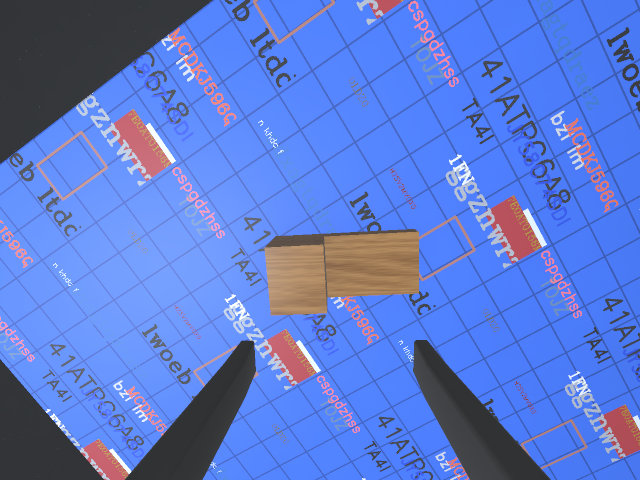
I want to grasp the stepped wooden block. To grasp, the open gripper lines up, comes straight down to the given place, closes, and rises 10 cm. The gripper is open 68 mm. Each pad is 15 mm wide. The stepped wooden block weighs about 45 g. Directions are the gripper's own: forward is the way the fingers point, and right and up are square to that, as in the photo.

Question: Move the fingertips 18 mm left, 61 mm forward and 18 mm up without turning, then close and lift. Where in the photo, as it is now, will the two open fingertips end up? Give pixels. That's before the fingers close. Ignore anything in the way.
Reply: (246, 275) and (358, 274)

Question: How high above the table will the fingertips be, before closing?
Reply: 23 mm

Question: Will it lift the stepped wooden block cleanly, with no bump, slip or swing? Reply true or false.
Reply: true
